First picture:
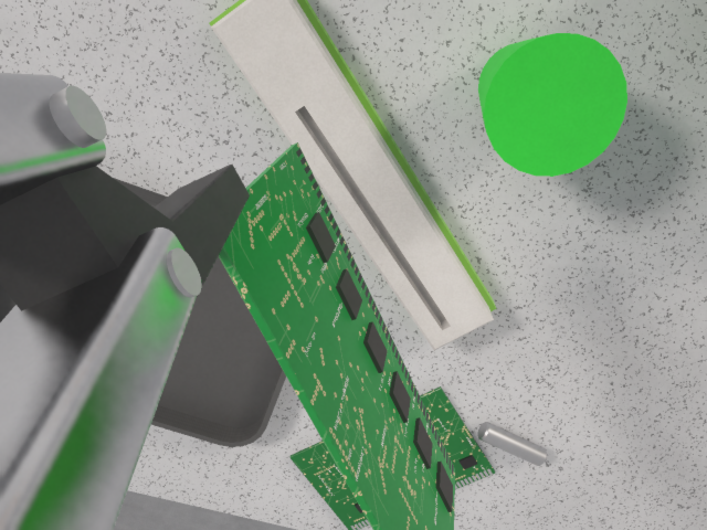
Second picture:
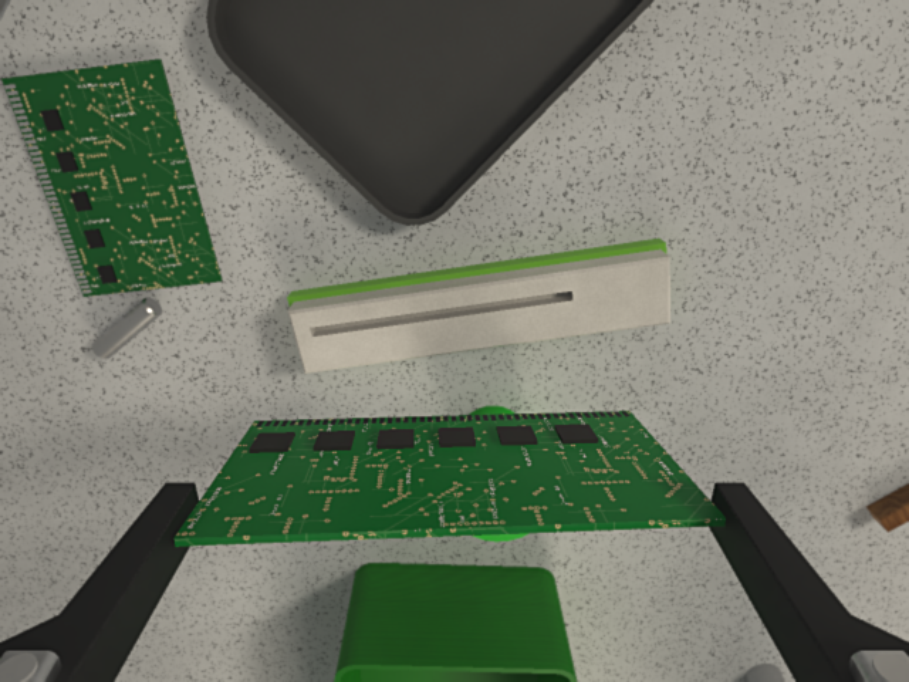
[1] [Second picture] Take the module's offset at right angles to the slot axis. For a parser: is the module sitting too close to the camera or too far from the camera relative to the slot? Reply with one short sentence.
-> It is too far from the camera.
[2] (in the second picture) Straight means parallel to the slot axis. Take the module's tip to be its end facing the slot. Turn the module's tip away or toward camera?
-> toward
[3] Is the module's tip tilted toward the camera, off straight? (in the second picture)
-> No.
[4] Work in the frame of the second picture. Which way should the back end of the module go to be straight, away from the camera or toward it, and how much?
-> Away from the camera, 7.6 degrees.
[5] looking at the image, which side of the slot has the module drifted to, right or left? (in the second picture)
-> right
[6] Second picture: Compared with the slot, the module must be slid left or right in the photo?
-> Left
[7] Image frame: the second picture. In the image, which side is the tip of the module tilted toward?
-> Left
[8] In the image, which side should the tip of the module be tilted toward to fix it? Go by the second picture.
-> Right
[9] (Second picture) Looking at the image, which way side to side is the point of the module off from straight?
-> Left
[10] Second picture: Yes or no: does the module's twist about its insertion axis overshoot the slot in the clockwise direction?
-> Yes
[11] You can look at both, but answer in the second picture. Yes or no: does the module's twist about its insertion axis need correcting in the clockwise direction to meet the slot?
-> No
